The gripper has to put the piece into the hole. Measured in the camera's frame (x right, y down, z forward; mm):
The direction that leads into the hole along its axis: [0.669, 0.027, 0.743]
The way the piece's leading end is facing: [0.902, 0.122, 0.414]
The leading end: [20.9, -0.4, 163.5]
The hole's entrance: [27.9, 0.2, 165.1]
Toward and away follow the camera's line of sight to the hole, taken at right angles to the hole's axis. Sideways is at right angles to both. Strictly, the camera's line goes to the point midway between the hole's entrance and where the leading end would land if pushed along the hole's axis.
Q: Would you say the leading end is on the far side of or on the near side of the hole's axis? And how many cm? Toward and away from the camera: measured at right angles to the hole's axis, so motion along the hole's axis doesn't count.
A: Far side, 0.42 cm
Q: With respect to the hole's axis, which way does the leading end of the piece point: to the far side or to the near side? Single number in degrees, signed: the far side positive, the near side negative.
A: -23
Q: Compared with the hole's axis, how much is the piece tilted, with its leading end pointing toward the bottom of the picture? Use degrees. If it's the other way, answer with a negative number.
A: 5
